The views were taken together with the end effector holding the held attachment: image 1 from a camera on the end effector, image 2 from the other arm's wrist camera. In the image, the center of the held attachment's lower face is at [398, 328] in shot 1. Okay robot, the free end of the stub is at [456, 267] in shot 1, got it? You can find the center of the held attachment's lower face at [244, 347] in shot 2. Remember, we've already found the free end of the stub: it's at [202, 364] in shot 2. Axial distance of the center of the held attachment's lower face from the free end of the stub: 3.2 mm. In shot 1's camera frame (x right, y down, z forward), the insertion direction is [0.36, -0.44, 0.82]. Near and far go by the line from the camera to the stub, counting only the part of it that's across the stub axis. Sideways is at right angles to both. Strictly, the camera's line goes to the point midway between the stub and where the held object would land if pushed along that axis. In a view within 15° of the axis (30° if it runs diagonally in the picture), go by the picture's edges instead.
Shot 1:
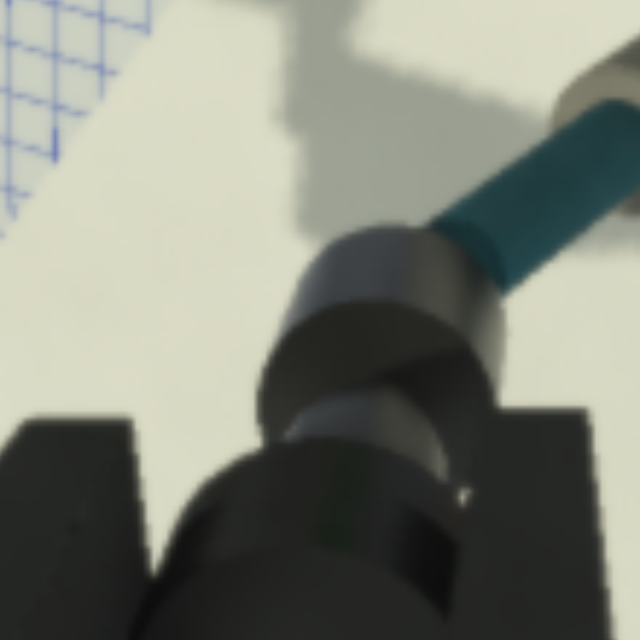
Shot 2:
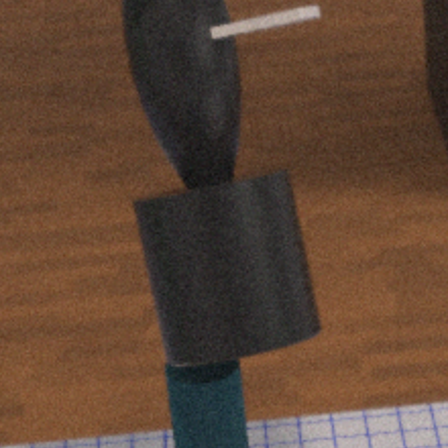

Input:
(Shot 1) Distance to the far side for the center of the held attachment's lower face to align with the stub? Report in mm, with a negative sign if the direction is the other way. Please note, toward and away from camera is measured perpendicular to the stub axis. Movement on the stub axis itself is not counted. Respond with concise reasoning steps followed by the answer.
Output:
Shot 1: leading end at [398, 328], stub at [456, 267]
Shot 2: leading end at [244, 347], stub at [202, 364]
Let g be the gap along the axis, d the offset away from shot 1's camera, and s the offset downward in shot 1
s ≈ 1.0 mm
In shot 1 it looks 6.3 mm out along the axis: 0.56 g + 0.83 d = 6.3
In shot 2 it looks 1.3 mm out along the axis: 0.87 g - 0.34 d + 0.36 s = 1.3
Solving: g = 3.2 mm, d = 5.4 mm
So: -5.4

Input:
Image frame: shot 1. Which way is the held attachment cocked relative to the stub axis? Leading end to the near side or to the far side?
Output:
Far side

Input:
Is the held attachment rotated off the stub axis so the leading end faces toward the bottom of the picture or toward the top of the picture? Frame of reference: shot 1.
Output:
Up
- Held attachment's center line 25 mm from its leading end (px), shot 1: [365, 456]
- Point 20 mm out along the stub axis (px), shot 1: [327, 366]
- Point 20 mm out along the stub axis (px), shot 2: [182, 194]
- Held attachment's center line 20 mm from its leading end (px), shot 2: [204, 159]
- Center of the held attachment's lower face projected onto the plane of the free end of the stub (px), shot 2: [247, 373]
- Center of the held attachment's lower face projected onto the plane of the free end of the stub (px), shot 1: [417, 314]
